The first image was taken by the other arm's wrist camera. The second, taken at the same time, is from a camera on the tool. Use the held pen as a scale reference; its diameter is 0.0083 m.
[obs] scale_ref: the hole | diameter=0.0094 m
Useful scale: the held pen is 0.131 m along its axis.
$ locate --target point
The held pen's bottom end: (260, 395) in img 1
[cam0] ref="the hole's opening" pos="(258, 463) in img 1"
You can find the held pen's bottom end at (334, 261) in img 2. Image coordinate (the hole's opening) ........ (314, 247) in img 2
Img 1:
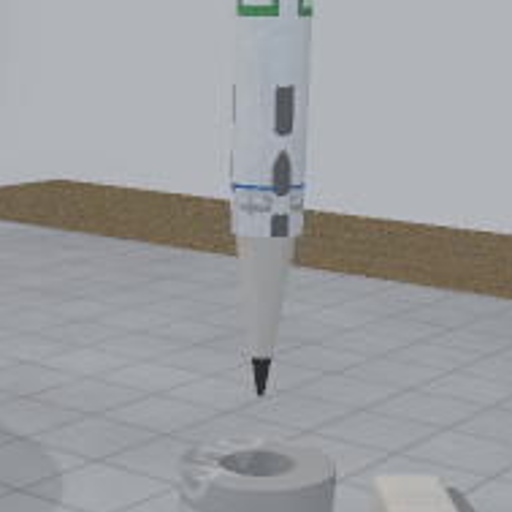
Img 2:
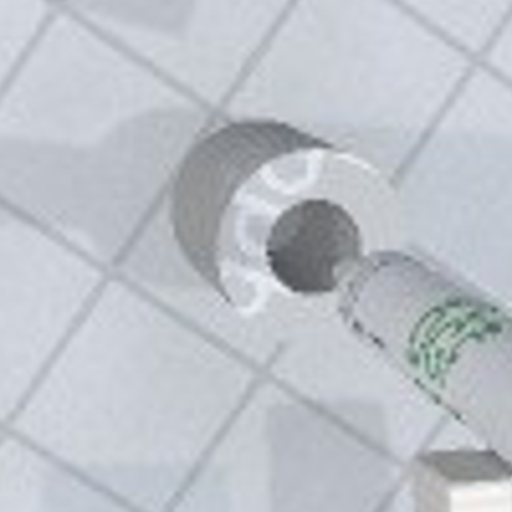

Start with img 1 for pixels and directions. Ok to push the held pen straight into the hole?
Yes. It's lined up and straight, so guide it straight in.
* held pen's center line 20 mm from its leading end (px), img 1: (266, 225)
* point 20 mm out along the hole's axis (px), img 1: (263, 300)
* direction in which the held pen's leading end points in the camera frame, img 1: [-0.01, 0.92, 0.38]
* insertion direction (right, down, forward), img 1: [-0.01, 0.92, 0.38]
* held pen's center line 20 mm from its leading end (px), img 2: (387, 299)
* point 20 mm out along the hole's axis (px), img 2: (363, 282)
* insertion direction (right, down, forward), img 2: [-0.15, -0.23, 0.96]
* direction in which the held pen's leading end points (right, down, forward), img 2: [-0.15, -0.23, 0.96]
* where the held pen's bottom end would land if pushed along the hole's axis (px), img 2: (314, 247)
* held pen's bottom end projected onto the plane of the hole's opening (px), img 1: (258, 463)
